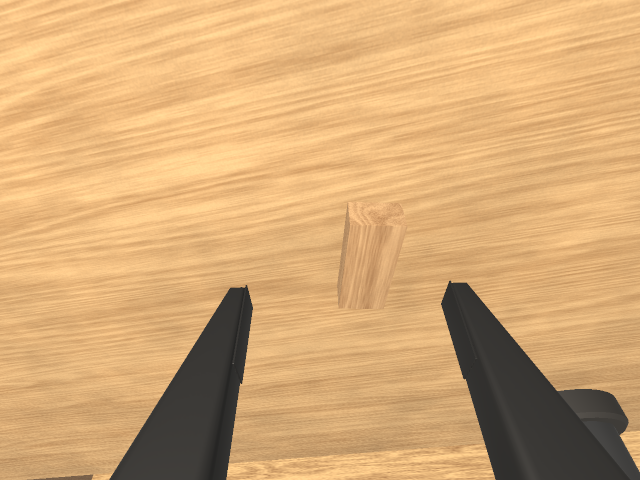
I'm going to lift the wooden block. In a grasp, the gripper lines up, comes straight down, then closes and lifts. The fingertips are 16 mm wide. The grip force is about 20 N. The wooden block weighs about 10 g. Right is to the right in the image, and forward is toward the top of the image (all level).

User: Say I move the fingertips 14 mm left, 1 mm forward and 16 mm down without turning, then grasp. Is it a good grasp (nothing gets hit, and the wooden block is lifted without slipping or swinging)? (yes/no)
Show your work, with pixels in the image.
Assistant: Open fingertips: (222, 265) and (404, 261)
Their height above the table: 8 mm
Way in: clear.
The fingers overlap it by 6 mm from their tips.
Width at the pads: 21 mm
Once gripped, the pads press on it head-on.
Weight: about 10 g
Center of mass: (367, 260), 0 mm horizontally from the middle of where it's gripped
The pads can hold that.
Answer: yes

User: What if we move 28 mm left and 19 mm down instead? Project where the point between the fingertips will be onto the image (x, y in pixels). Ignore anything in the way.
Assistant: (283, 261)

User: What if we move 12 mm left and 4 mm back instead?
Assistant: (318, 301)
